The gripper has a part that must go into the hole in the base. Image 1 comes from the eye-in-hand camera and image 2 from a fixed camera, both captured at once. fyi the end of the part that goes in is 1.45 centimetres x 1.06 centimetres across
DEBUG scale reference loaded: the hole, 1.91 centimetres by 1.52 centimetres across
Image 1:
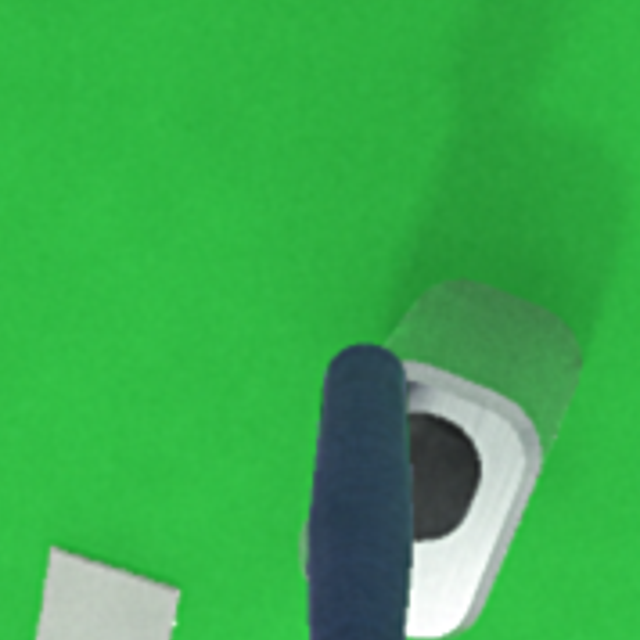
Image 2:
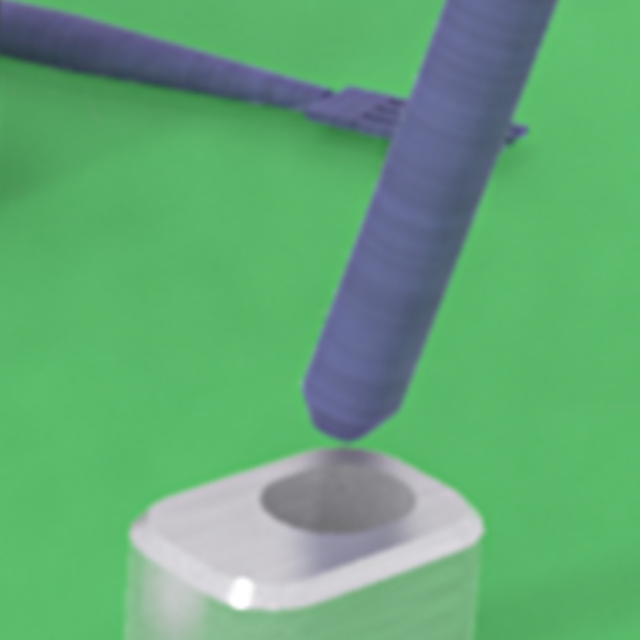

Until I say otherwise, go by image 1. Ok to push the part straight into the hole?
Not yet. Swing the part's back end 14.0 degrees to the left and 5.7 degrees toward the bottom of the picture, pivoting on its leading end. Roll it 17.3 degrees clockwise, as seen from its back end. Shift the part 7 mm to the right and 13 mm toward the bottom of the picture. Then push it straight in.
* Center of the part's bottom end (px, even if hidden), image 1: (365, 389)
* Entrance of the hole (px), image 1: (420, 478)
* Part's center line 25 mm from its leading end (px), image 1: (363, 449)
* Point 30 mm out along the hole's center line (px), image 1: (362, 579)
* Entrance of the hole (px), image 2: (338, 499)
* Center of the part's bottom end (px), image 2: (340, 425)
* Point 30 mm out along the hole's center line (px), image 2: (355, 255)
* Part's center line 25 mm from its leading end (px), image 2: (409, 243)
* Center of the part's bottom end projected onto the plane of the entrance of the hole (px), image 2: (339, 443)
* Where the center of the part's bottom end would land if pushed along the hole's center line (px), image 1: (369, 383)
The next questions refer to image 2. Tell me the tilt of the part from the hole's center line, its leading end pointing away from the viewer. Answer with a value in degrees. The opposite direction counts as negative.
+1.4
